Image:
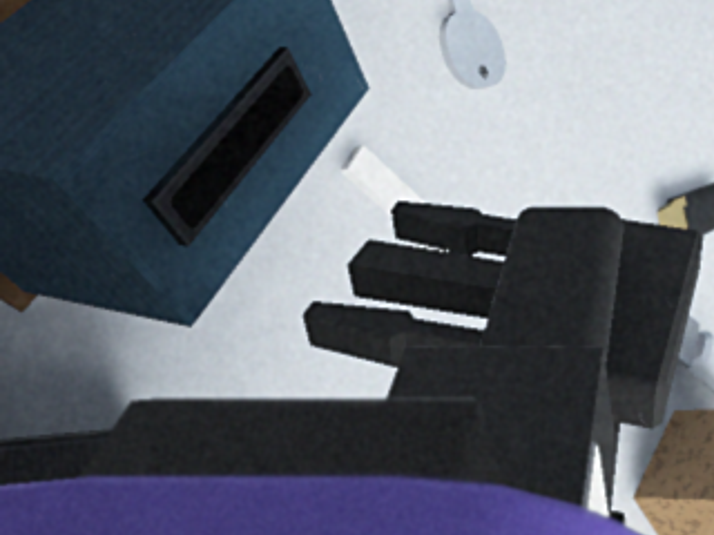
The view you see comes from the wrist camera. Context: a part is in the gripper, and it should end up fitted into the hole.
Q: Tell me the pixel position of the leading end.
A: (358, 267)

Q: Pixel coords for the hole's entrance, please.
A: (243, 142)

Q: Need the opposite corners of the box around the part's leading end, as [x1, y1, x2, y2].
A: [301, 198, 404, 348]

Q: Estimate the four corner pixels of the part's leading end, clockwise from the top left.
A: (399, 198), (404, 229), (310, 348), (301, 314)

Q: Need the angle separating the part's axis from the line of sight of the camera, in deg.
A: 64

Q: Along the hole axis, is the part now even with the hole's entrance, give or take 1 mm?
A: No

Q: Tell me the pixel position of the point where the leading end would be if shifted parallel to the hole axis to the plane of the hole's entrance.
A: (187, 234)

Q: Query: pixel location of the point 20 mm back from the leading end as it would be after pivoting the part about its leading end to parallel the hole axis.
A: (486, 291)

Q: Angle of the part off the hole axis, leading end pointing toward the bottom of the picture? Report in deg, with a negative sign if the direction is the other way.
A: 1

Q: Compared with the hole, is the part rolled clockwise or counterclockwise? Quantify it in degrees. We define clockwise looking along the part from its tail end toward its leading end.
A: 16° clockwise

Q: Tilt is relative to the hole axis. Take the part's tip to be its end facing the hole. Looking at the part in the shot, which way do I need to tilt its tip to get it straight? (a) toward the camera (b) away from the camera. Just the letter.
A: b

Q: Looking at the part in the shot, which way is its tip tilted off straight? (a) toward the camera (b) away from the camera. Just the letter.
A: a

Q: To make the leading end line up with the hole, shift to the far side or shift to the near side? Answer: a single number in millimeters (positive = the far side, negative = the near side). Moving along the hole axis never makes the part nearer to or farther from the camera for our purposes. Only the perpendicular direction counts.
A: 7

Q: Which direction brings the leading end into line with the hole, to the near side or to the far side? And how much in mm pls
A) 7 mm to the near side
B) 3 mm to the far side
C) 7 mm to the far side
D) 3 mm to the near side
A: C

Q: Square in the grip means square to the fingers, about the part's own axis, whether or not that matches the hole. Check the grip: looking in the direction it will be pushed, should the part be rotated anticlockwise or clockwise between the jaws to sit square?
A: It should be rotated anticlockwise between the jaws.

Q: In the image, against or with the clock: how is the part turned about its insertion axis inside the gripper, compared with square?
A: with the clock
